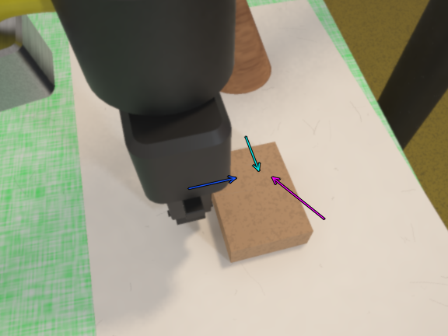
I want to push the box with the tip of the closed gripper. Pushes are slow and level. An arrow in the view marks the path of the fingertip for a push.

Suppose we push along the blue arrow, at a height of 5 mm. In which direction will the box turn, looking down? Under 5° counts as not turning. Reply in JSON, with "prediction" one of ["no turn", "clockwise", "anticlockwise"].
{"prediction": "clockwise"}
